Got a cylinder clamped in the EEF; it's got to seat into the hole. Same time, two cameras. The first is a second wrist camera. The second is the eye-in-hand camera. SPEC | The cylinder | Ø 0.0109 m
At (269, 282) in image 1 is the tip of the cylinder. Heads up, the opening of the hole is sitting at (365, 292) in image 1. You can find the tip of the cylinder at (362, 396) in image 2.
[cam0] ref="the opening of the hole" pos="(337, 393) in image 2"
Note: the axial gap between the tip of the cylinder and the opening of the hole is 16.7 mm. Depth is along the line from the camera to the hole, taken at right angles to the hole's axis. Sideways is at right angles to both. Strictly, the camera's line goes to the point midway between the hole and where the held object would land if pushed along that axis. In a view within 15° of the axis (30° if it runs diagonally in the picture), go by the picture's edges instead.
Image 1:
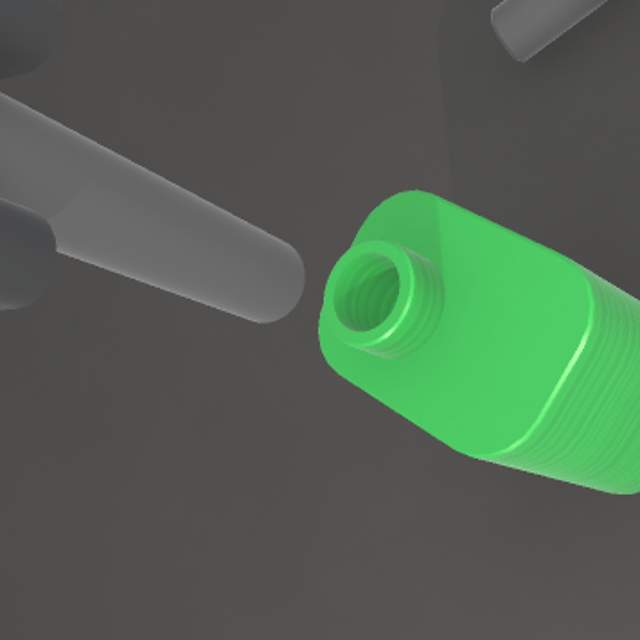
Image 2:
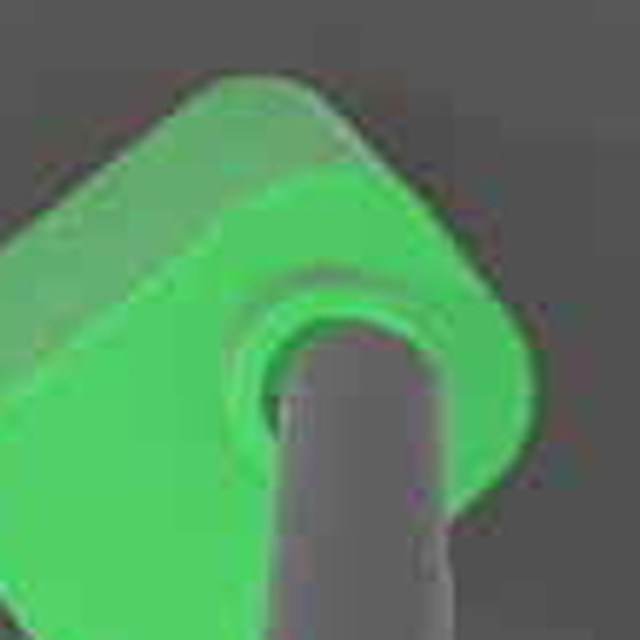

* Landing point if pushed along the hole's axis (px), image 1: (345, 311)
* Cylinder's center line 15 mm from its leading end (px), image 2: (359, 505)
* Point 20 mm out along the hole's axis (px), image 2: (384, 470)
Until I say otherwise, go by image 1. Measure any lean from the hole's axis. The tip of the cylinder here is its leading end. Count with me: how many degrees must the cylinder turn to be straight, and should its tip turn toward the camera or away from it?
15 degrees, toward the camera.
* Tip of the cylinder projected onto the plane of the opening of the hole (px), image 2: (325, 337)
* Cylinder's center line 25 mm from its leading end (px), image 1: (169, 238)
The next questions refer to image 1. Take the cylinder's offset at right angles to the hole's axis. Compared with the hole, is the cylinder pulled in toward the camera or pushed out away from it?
Pushed out
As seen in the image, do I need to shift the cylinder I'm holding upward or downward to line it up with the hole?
upward
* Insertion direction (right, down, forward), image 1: [0.66, 0.09, 0.75]
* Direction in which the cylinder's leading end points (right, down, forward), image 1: [0.45, 0.00, 0.89]
